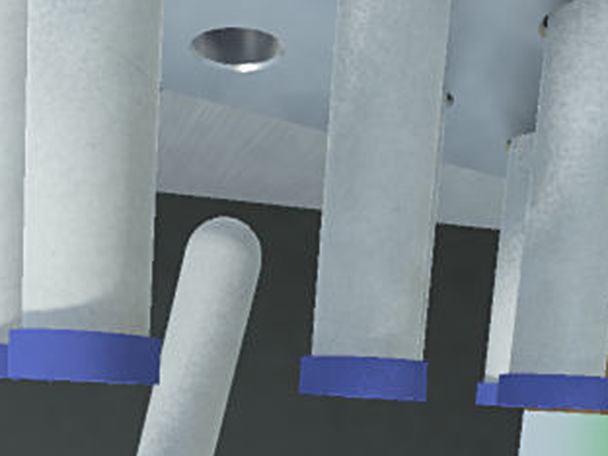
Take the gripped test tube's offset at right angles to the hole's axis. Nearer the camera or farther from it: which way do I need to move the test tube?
Nearer the camera.

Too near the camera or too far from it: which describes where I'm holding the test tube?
Too far from it.

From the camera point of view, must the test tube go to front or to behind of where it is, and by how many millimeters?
To front, 4.0 mm

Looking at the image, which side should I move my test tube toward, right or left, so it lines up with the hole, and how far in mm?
Left, 1.0 mm

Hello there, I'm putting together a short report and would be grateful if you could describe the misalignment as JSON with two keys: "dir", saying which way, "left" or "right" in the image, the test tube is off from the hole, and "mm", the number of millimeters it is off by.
{"dir": "right", "mm": 1.0}

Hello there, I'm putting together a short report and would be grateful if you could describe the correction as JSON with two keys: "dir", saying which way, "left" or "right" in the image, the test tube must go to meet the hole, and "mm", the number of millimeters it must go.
{"dir": "left", "mm": 1.0}

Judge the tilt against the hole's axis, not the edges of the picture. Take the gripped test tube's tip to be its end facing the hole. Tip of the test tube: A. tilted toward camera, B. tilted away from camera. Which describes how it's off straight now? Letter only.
B

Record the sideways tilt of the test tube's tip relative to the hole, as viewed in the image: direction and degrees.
Right, 11°

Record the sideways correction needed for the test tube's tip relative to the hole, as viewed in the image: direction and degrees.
Left, 11°
